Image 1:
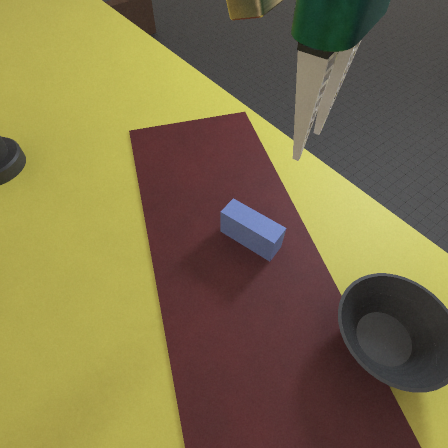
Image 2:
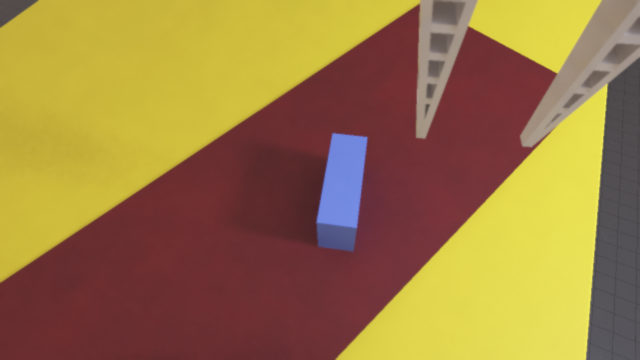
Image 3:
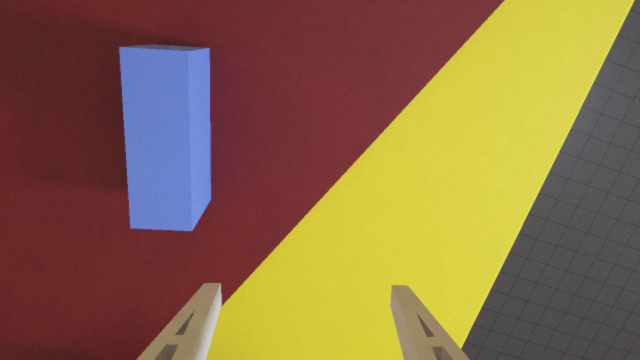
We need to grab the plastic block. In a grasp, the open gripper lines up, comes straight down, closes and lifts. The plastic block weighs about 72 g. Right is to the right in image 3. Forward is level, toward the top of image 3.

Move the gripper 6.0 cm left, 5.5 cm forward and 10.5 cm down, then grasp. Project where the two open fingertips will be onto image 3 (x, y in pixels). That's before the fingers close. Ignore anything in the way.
[118, 58] and [222, 60]

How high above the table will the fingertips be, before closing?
1.5 cm

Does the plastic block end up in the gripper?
Yes

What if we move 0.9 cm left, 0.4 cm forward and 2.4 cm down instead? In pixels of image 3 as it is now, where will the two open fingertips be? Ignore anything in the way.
[204, 241] and [350, 243]

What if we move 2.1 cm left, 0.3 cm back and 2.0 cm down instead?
[165, 269] and [312, 270]

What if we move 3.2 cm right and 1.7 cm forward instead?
[343, 233] and [518, 235]

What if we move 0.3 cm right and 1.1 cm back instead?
[233, 329] and [398, 331]

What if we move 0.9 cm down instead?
[227, 275] and [385, 277]

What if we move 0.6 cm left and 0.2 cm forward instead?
[199, 288] and [369, 290]

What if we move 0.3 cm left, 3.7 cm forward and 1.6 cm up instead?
[184, 176] and [399, 180]
